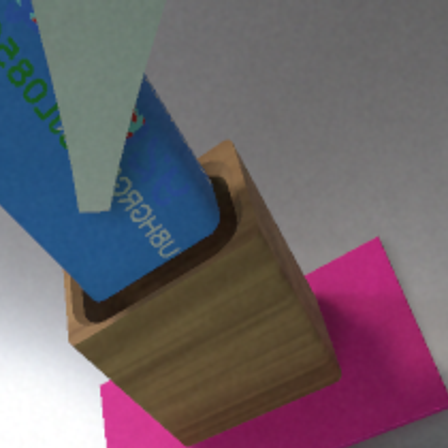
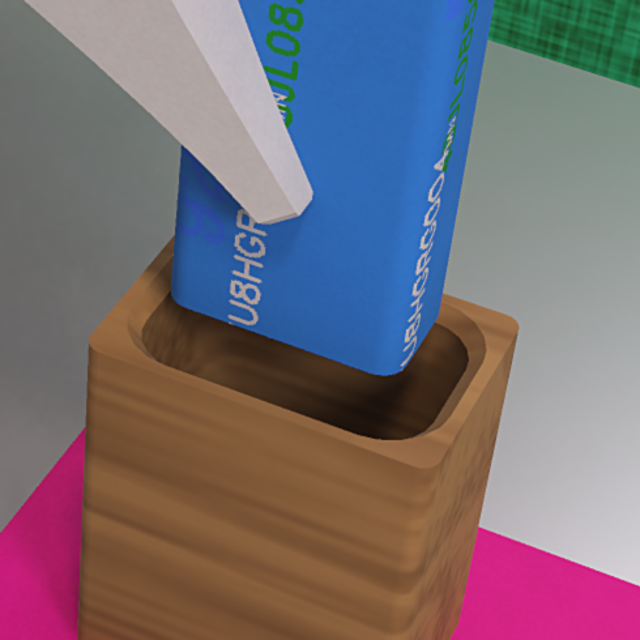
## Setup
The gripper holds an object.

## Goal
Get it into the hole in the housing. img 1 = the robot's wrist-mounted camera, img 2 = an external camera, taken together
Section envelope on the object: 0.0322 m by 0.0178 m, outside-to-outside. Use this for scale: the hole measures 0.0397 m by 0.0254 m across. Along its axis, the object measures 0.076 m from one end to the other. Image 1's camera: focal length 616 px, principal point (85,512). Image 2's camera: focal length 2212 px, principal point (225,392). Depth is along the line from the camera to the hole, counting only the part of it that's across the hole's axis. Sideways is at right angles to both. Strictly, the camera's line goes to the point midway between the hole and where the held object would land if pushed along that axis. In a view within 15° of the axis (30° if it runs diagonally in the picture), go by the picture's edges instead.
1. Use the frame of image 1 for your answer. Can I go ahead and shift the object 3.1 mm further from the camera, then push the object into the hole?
Yes. It's already straight, so go ahead.
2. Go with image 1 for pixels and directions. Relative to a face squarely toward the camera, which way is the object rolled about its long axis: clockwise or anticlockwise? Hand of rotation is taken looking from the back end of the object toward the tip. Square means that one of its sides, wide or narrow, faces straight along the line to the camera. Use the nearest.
Clockwise
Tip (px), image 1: (150,242)
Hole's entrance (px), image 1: (147,245)
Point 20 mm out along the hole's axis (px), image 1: (95,179)
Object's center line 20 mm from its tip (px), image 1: (97,175)
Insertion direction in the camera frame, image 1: [0.59, 0.35, 0.72]
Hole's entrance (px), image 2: (306,333)
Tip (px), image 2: (304,304)
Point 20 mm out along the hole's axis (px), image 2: (322,206)
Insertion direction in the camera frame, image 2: [-0.07, 0.75, 0.66]
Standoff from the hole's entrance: 2.1 mm
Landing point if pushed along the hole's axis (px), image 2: (303,317)
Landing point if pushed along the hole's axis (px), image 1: (155,249)
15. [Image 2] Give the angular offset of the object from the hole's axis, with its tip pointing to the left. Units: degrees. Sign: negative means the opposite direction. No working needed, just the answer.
0
